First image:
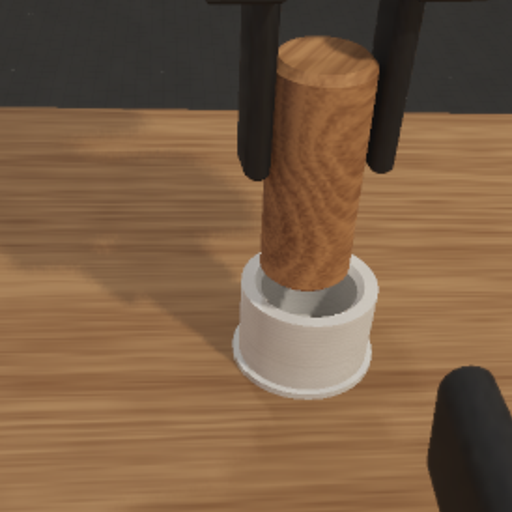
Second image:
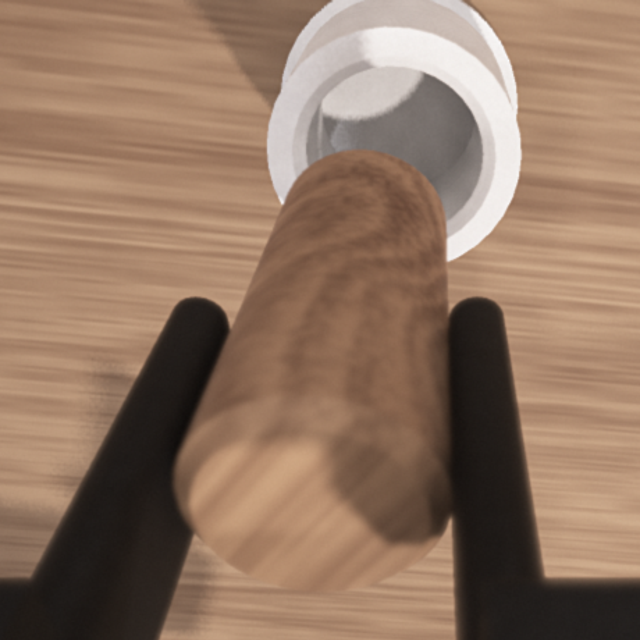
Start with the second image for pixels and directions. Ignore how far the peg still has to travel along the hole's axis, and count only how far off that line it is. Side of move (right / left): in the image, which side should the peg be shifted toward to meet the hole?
Right
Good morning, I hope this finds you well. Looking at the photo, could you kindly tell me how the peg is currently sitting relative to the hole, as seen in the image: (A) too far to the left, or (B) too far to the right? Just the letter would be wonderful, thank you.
A
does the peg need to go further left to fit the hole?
no
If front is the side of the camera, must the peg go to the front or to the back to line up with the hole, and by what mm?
To the front, 7 mm.
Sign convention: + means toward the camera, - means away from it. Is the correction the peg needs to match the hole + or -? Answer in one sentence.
The correction is +.
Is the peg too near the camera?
No
